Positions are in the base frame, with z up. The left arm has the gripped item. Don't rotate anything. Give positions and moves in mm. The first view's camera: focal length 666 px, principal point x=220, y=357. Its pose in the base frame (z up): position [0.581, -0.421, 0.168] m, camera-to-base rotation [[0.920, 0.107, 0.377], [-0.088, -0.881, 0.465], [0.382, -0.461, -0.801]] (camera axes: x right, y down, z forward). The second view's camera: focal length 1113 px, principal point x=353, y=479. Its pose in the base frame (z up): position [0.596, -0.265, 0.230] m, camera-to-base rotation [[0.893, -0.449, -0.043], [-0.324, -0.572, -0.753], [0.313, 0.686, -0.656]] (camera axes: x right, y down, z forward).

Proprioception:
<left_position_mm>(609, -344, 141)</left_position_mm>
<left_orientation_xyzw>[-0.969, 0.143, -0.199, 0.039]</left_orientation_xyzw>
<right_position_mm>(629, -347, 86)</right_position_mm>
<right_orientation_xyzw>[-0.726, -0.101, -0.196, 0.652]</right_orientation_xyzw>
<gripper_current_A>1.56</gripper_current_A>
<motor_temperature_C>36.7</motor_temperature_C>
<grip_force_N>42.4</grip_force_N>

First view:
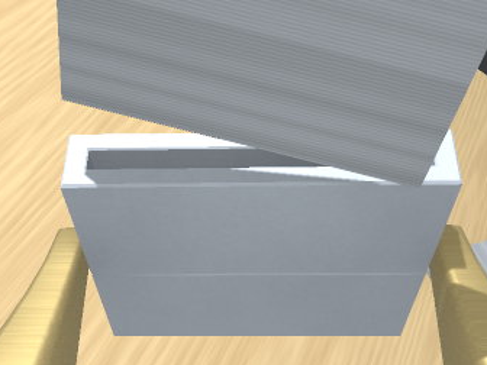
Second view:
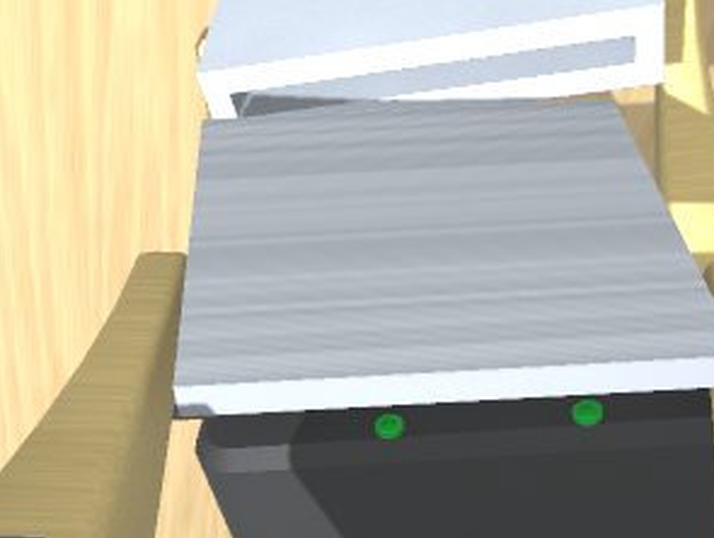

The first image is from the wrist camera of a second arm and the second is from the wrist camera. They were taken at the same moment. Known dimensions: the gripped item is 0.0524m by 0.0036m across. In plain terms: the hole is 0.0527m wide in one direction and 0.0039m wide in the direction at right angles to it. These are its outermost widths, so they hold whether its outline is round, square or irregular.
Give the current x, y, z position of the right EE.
(629, -347, 86)
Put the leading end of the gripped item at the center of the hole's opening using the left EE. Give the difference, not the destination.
(5, 2, -4)
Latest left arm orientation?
[-0.969, 0.143, -0.199, 0.039]
